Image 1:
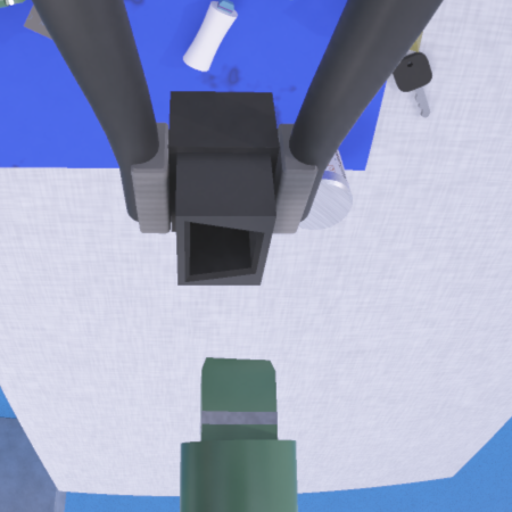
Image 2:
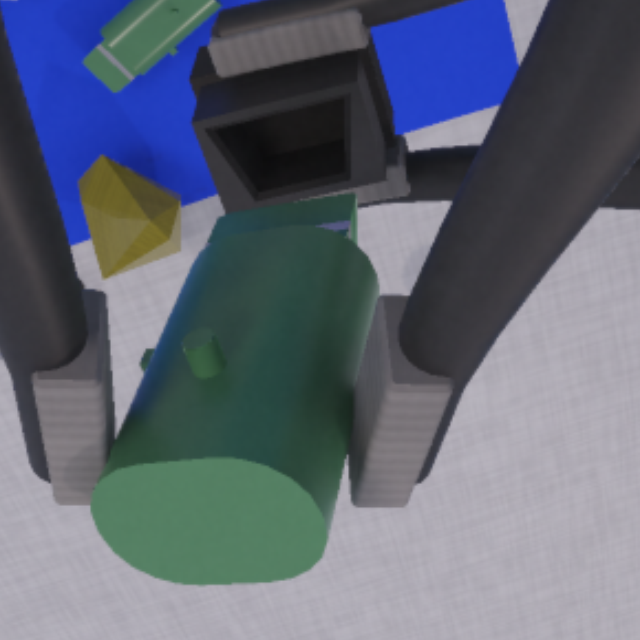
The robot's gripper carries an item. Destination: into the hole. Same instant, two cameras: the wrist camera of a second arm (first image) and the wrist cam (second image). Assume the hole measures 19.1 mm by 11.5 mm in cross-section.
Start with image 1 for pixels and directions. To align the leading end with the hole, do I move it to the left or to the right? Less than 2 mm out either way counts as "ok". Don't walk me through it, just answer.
ok
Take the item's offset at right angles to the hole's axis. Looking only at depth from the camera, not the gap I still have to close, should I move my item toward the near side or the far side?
Toward the far side.
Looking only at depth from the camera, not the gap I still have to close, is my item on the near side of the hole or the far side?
It's on the near side.
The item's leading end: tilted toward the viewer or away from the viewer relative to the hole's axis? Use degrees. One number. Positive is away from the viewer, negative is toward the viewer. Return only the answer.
-8
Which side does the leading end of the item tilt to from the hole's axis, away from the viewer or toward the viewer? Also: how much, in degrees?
Toward, 8 deg
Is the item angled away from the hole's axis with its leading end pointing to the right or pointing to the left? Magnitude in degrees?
Right, 1 deg
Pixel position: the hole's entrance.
(222, 254)
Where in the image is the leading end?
(235, 367)
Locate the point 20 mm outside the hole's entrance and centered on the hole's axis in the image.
(225, 361)
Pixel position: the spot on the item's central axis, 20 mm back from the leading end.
(237, 494)
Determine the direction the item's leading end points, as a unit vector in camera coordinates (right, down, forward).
[0.00, -0.88, 0.48]
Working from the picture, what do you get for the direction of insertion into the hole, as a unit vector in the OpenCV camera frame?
[0.00, -0.80, 0.60]
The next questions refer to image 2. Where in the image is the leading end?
(301, 234)
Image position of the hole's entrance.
(289, 151)
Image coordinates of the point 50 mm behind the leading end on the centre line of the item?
(207, 523)
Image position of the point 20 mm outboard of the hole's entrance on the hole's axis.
(282, 221)
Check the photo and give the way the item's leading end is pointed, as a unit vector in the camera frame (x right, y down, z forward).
[0.23, -0.69, 0.69]
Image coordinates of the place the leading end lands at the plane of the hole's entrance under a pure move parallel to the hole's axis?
(306, 156)
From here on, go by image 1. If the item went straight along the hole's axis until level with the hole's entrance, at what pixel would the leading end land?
(231, 248)
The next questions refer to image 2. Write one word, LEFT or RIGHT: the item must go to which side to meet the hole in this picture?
LEFT
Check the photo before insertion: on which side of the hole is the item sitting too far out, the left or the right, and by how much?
The right, 2 mm
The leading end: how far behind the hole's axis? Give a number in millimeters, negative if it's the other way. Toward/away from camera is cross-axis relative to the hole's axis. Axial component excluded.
1
